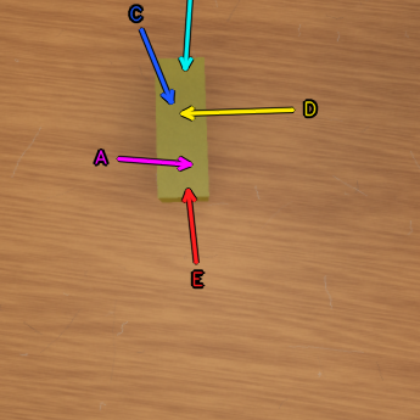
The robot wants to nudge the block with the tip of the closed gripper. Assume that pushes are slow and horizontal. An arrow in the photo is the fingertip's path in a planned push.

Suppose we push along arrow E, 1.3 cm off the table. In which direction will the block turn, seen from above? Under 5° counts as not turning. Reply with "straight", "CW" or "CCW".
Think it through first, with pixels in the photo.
The push goes from [196, 262] to [188, 190].
In the photo, it goes mostly up.
The center of mass is at [182, 132].
The push's line passes through the center of mass.
Pushing up, through the center of mass, slides it with almost no turn.
Answer: straight
